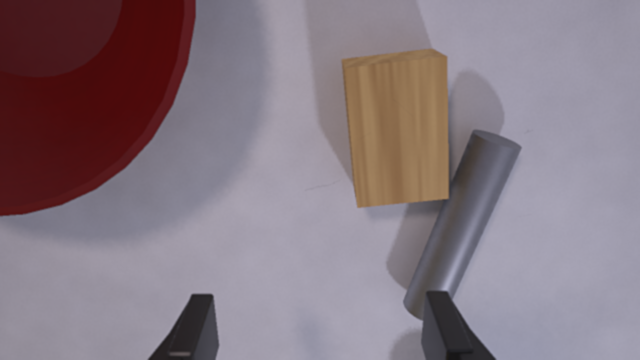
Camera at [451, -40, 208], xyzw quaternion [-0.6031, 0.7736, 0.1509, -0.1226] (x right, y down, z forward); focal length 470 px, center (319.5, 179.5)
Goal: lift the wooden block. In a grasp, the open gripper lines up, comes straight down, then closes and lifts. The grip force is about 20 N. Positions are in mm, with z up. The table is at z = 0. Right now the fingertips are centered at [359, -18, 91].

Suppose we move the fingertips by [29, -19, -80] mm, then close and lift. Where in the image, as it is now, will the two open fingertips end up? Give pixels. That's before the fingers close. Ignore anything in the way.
[271, 139] and [416, 137]

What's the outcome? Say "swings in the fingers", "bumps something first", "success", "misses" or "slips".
bumps something first

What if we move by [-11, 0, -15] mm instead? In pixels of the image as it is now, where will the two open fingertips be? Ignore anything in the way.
[235, 315] and [418, 312]
